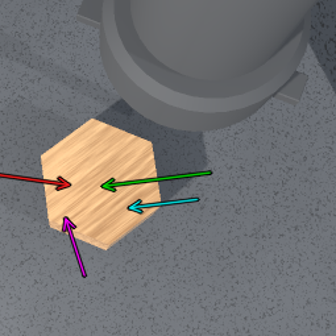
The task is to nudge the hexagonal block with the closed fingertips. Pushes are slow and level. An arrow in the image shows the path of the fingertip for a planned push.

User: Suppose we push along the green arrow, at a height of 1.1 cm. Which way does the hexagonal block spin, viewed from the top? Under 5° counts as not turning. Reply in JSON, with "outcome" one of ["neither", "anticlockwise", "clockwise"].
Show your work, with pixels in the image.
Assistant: The push goes from [210, 172] to [103, 186].
In the image, it goes mostly left.
The center of mass is at [99, 185].
The push's line passes through the center of mass.
Pushing left, through the center of mass, slides it with almost no turn.
Answer: {"outcome": "neither"}
